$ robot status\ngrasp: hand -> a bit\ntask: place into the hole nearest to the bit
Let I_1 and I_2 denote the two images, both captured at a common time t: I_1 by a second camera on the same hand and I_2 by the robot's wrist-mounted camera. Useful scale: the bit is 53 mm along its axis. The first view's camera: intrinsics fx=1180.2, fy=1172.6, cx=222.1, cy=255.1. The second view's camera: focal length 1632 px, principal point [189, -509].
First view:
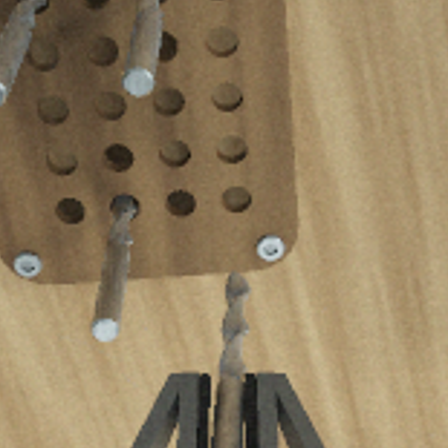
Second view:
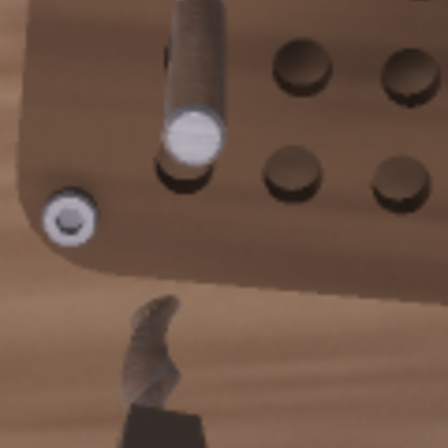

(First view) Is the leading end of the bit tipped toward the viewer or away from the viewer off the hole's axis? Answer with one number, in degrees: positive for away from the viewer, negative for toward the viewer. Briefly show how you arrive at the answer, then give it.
If it were straight, the bit would be seen about 32° from end-on
It's seen about 32° from end-on
Its rear end leans 32 - 32 = 0°
So: 0

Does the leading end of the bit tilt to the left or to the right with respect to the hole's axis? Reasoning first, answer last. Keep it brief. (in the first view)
Leading end at [239, 280]
30 mm back along its center line: [231, 391]
If it were straight, that would be at [239, 393]
The difference has a component of 8.7 px to the left
At about 7.05 px/mm, that's 8.7 / 7.05 = 1.2 mm
Its rear end leans asin(1.2 / 30) = 2° that way, so its leading end points to the right
So: Right

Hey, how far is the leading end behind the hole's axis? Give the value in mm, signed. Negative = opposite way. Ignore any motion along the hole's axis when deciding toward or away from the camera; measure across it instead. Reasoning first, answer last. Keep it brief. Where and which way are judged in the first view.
The first view: leading end at [239, 280], hole at [236, 199]
The second view: leading end at [155, 312], hole at [184, 165]
Let g be the gap along the axis, d the offset away from the first view's camera, and s the offset to the right in the first view
s ≈ 0.5 mm
In the first view it looks 13.3 mm out along the axis: 0.48 g + 0.88 d = 13.3
In the second view it looks -1.6 mm across the axis (right is positive): -0.99 d - 0.1 s = -1.6
Solving: g = 24.8 mm, d = 1.6 mm
So: 1.6

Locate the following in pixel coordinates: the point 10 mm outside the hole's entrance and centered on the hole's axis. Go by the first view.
[236, 227]

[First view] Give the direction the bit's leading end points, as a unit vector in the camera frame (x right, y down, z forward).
[0.05, -0.51, 0.86]

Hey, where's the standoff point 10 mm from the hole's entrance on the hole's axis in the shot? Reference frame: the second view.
[181, 217]

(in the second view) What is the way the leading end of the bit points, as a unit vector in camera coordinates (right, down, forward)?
[0.01, 0.00, 1.00]

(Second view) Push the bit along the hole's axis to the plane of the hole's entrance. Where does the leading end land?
[166, 167]

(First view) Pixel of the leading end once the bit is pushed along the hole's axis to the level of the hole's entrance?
[239, 207]
